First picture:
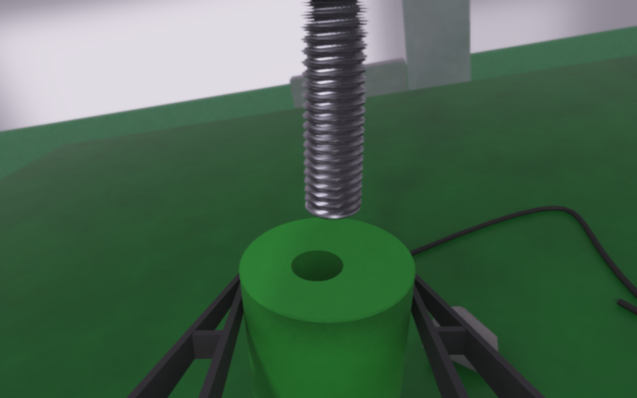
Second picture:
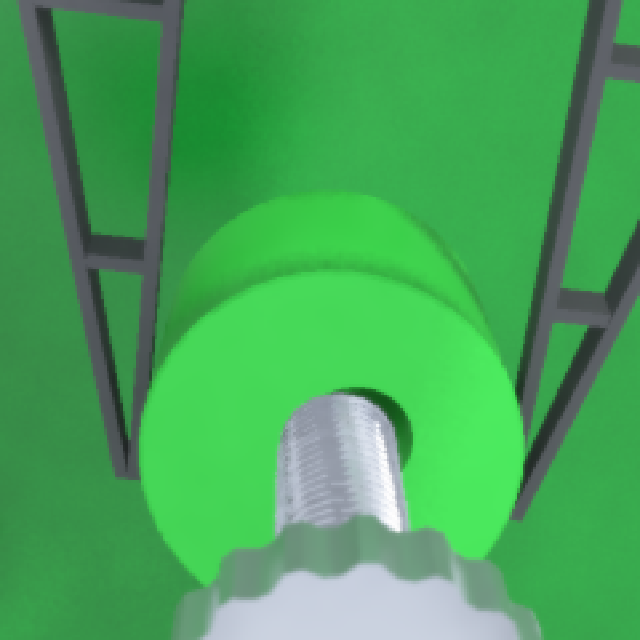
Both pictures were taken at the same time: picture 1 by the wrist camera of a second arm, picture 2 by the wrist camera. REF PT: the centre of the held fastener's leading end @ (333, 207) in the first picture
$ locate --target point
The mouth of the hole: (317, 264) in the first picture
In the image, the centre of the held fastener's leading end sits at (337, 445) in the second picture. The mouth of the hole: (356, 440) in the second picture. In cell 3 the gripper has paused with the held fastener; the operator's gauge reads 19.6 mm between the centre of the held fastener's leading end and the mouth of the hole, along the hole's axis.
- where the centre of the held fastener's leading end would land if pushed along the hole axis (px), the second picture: (333, 382)
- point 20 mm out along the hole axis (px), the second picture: (362, 511)
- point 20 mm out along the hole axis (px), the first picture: (316, 191)

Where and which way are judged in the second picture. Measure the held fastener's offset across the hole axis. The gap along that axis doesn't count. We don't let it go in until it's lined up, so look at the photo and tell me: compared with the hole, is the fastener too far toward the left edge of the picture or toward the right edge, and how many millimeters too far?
Toward the left edge, 2.1 mm

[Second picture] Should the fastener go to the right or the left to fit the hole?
It should go to the right.
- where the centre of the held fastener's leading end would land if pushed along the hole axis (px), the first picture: (332, 281)
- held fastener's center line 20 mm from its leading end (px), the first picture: (333, 113)
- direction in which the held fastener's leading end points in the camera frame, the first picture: [0.01, 0.89, 0.45]

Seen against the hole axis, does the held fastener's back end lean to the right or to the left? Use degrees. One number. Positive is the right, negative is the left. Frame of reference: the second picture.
0

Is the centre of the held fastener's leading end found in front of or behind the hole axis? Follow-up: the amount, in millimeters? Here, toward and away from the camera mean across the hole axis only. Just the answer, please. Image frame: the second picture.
7.1 mm in front
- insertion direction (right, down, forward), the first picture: [0.01, 0.89, 0.45]

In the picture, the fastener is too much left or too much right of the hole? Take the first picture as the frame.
Too much right

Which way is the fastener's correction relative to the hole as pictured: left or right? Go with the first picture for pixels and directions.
Left
